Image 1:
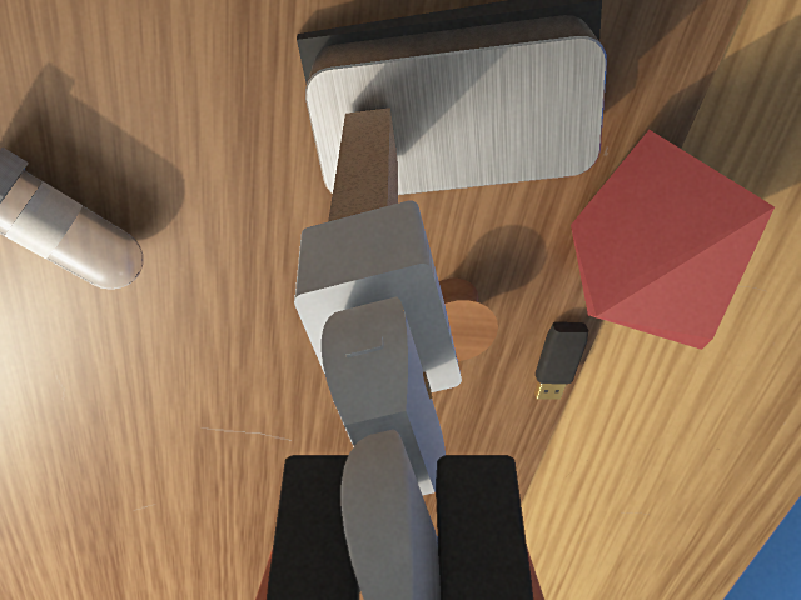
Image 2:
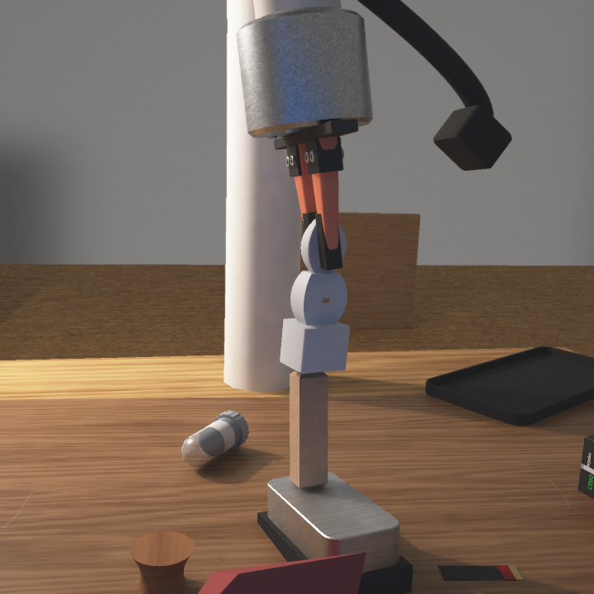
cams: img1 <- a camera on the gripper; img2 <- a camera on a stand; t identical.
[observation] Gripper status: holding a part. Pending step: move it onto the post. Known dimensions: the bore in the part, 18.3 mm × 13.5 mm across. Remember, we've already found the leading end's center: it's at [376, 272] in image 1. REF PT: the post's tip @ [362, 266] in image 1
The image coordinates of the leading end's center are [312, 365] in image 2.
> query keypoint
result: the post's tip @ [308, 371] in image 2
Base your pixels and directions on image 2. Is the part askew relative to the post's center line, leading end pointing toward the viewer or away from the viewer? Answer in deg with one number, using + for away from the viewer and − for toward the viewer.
+2.6

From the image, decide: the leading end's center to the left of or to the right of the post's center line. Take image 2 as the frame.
Right

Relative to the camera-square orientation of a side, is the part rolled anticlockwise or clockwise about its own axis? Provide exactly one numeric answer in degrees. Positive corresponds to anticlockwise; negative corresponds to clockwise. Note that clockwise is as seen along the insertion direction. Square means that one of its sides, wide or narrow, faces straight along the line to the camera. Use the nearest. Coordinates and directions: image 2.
+34.2

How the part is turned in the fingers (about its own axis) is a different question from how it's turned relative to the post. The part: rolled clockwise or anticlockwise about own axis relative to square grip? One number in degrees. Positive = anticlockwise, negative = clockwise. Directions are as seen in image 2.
+14.4

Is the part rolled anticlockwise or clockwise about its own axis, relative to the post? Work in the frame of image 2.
Anticlockwise

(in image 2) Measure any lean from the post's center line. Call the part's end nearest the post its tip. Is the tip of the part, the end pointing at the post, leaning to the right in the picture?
No

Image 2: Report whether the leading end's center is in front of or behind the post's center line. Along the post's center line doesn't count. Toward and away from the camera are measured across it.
In front
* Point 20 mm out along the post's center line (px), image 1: [358, 325]
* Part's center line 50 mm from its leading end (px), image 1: [390, 444]
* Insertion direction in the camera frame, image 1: [0.00, -0.63, 0.78]
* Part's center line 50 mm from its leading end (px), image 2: [320, 278]
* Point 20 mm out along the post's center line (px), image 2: [308, 336]
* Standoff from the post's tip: 3.9 mm
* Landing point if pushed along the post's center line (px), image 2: [312, 372]
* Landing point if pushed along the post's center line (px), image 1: [377, 262]
